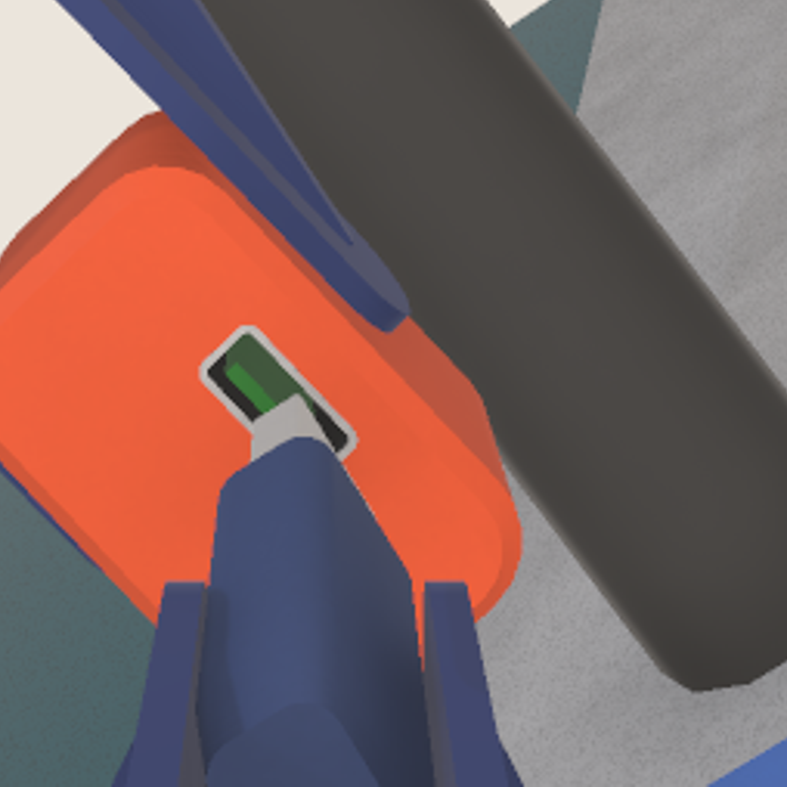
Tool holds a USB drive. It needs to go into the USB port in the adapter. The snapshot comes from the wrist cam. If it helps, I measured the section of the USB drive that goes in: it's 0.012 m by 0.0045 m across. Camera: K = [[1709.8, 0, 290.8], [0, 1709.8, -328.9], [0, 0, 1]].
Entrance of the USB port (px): x=278, y=405
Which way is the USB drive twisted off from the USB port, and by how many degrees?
Clockwise, 11.6°
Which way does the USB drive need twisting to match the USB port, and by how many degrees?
Counterclockwise, 11.6°
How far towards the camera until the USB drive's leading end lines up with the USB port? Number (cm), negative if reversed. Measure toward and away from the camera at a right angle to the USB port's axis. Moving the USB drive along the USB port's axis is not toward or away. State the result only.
+0.4
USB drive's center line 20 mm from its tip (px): x=315, y=599
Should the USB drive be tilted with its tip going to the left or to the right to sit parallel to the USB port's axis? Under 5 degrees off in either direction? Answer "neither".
neither
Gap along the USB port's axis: 0.4 cm
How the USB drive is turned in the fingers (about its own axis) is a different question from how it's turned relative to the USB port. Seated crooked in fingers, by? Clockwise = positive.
-31.6°
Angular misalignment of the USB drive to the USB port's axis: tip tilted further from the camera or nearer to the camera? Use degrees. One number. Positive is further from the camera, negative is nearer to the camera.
-0.6
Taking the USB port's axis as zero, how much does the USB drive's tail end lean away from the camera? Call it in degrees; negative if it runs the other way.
+0.6
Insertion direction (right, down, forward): [-0.01, 0.03, 1.00]
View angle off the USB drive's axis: 24.0 degrees
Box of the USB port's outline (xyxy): [204, 329, 352, 482]
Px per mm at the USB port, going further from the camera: 12.2
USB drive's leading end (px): x=314, y=469
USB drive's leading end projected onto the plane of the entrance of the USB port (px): x=313, y=449
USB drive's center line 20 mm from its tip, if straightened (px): x=321, y=596
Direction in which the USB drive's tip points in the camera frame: [0.01, 0.02, 1.00]
